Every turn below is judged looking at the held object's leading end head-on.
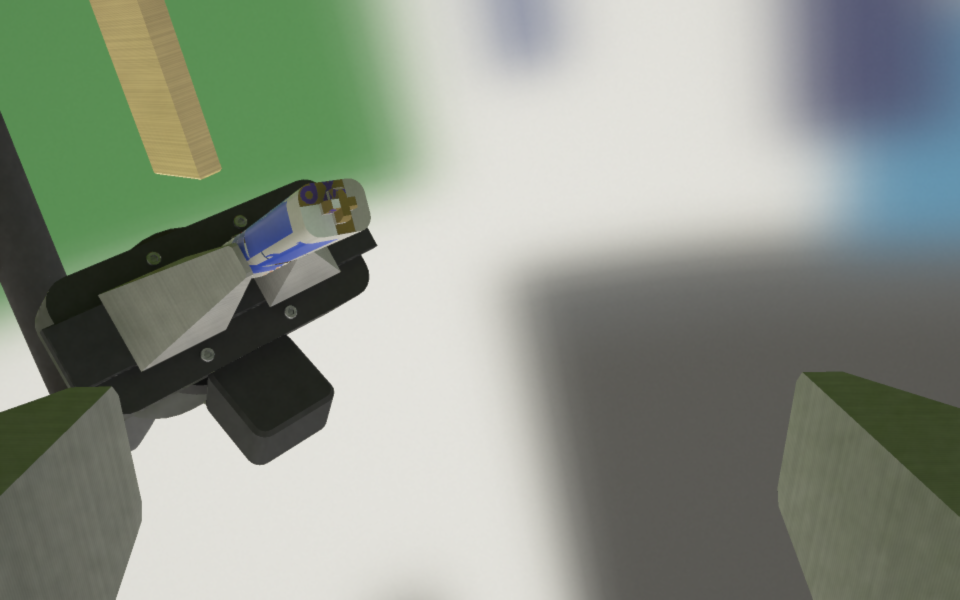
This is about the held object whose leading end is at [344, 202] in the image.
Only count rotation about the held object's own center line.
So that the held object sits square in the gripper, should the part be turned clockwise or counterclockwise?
Counterclockwise
